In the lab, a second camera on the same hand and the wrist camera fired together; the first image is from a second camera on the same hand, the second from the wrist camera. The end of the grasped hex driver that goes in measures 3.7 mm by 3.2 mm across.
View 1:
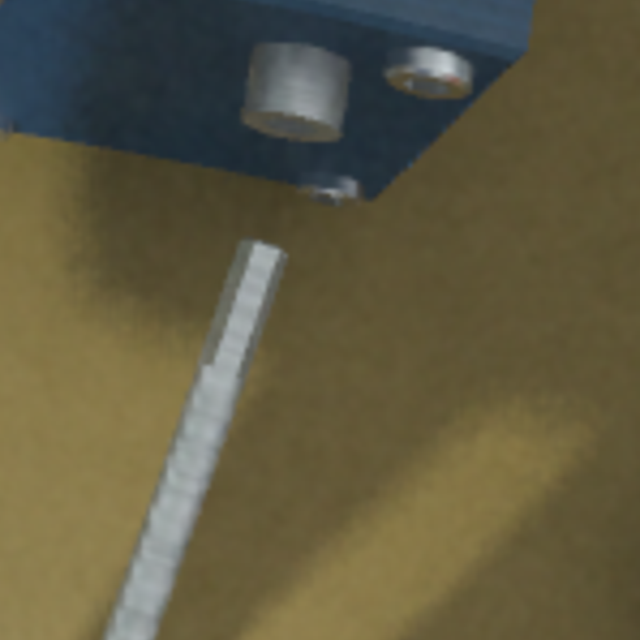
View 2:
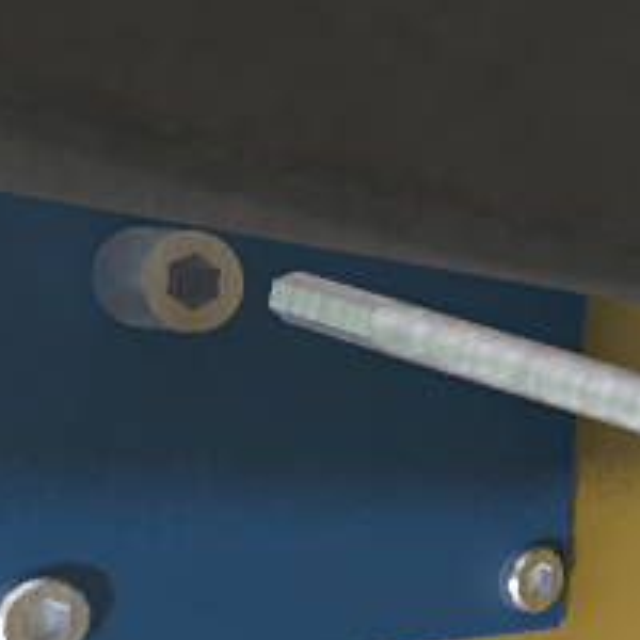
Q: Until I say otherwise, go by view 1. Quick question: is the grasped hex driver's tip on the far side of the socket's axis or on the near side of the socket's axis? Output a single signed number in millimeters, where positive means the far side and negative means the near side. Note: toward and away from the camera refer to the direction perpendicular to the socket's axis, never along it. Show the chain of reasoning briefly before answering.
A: View 1: tip at (264, 246), socket at (291, 126)
View 2: tip at (289, 295), socket at (194, 281)
Let g be the gap along the axis, d the offset away from view 1's camera, and s the offset to the right in view 1
s ≈ -0.5 mm
In view 1 it looks 9.0 mm out along the axis: 0.97 g + 0.26 d = 9.0
In view 2 it looks 5.6 mm out along the axis: 0.56 g + 0.83 d - 0.07 s = 5.6
Solving: g = 9.1 mm, d = 0.5 mm
Answer: 0.5
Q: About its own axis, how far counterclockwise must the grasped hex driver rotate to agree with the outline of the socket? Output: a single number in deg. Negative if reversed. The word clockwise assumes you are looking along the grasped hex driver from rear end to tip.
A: 2
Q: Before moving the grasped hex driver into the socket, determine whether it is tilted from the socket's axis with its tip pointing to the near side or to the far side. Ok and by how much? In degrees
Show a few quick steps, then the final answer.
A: If it were straight, the grasped hex driver would be seen about 79° from end-on
It's seen about 80° from end-on
Its rear end leans 80 - 79 = 1° to the far side, so its tip points to the near side
Answer: 1° to the near side
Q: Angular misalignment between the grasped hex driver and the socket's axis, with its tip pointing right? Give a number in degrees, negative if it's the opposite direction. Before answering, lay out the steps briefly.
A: Tip at (264, 246)
20 mm back along its center line: (176, 500)
If it were straight, that would be at (218, 512)
The difference has a component of 43.2 px left
At about 13.8 px/mm, that's 43.2 / 13.8 = 3.1 mm
Its rear end leans asin(3.1 / 20) = 9° that way, so its tip points right
Answer: 9
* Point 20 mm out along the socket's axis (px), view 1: (247, 388)
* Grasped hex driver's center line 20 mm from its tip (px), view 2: (502, 360)
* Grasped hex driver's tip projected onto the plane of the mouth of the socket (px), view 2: (201, 288)
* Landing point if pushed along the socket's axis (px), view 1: (284, 127)
